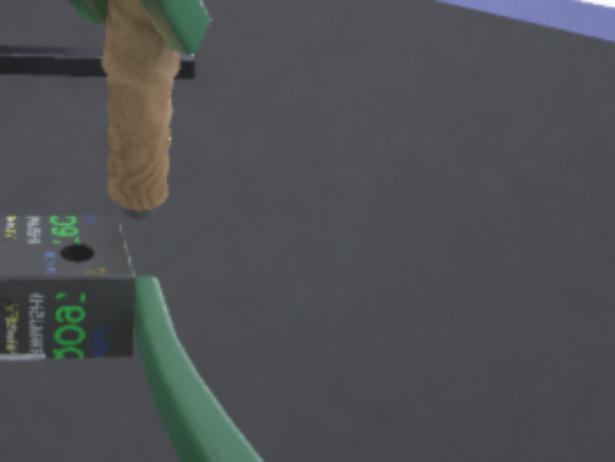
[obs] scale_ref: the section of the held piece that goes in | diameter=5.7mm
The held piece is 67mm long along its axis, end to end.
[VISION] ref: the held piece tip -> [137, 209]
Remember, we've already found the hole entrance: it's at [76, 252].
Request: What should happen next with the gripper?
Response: Swing the held piece's tail end 15° to the far side, pivoting on its tip. Shift the held piece 10.8 mm left and 15.1 mm to the near side. Then slide it straight in.

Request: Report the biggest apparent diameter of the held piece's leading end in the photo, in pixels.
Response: 29 px

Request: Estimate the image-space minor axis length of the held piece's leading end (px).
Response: 20 px

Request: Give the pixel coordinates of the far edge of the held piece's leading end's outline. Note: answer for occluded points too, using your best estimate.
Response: [136, 199]

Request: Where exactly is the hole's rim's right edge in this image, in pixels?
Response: [93, 253]

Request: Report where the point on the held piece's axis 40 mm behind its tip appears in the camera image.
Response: [141, 30]

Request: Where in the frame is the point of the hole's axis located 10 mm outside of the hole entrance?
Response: [77, 200]

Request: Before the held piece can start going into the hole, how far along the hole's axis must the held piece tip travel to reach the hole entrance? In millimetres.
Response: 0.8 mm

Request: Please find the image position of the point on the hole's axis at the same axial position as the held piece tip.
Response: [77, 248]

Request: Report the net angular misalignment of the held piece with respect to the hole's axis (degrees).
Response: 15°
